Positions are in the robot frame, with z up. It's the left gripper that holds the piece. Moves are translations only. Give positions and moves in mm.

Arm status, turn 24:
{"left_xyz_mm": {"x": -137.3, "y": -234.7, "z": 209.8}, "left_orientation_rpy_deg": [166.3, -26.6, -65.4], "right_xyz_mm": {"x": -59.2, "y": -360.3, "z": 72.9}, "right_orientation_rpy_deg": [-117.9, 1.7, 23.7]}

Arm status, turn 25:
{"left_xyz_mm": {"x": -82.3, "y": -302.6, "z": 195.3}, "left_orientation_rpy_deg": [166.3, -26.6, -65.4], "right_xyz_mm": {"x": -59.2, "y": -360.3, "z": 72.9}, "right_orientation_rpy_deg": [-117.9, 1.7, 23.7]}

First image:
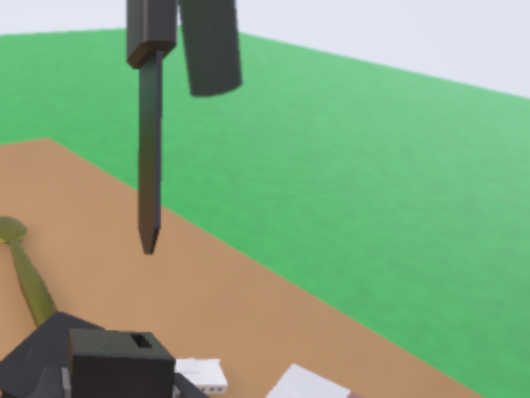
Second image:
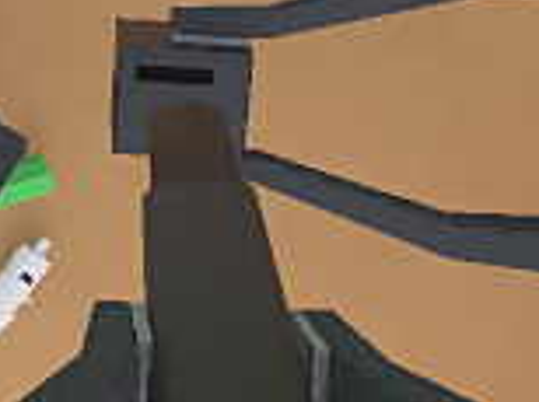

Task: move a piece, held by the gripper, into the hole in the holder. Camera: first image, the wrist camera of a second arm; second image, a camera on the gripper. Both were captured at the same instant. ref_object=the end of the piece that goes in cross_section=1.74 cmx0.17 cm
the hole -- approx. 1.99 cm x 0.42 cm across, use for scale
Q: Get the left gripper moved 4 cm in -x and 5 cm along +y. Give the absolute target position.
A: {"x": -122.3, "y": -252.6, "z": 195.3}
